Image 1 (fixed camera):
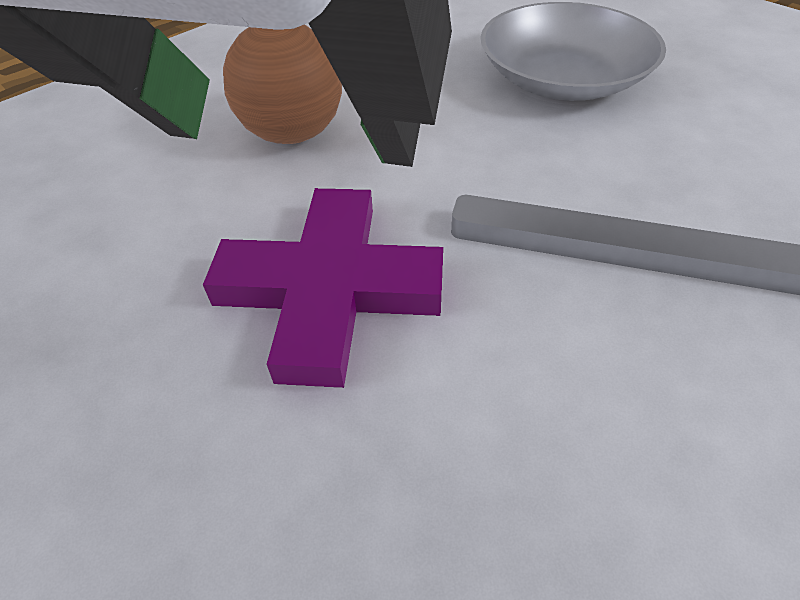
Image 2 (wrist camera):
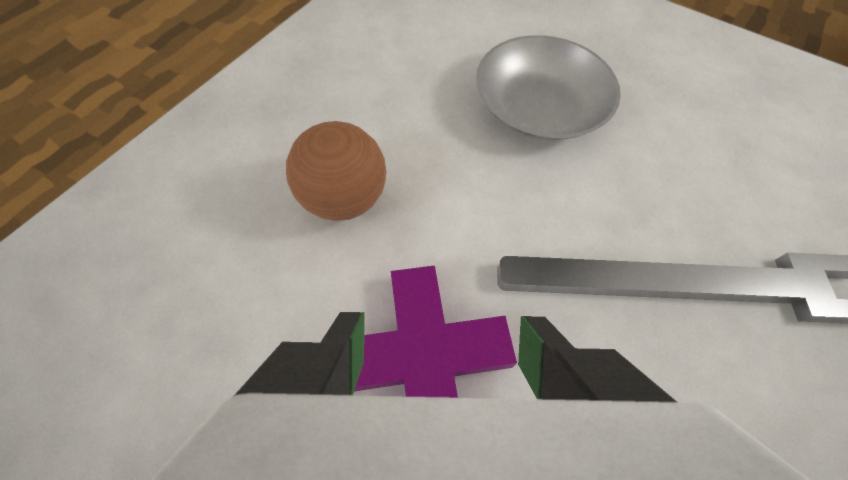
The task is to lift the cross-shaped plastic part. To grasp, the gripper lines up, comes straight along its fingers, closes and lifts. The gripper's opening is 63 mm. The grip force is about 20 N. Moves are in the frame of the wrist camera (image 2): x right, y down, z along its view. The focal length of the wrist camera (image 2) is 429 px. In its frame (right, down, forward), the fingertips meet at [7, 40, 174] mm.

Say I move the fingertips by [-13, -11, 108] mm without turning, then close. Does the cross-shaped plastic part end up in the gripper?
Yes.

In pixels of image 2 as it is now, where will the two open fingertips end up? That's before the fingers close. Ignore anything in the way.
[367, 282] and [462, 284]

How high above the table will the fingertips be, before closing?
8 mm
